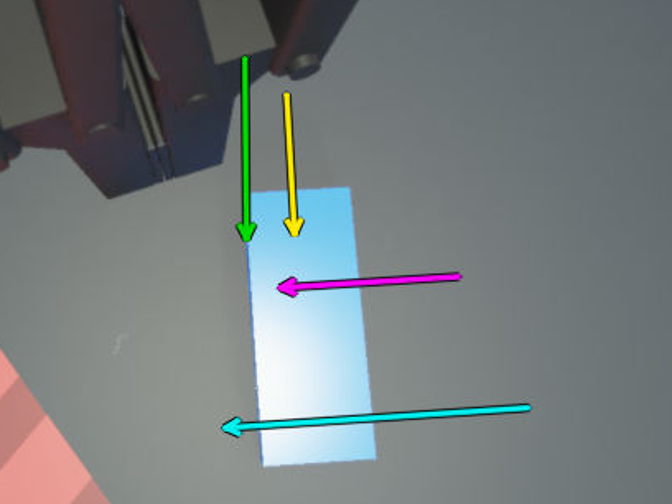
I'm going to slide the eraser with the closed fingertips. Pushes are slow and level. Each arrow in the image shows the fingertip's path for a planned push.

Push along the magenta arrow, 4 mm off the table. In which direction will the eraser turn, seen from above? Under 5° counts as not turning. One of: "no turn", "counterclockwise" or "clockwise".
counterclockwise

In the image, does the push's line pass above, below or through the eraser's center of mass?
Above it

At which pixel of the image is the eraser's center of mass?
(305, 324)

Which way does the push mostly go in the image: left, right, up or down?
left

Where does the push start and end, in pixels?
From (458, 276) to (280, 287)
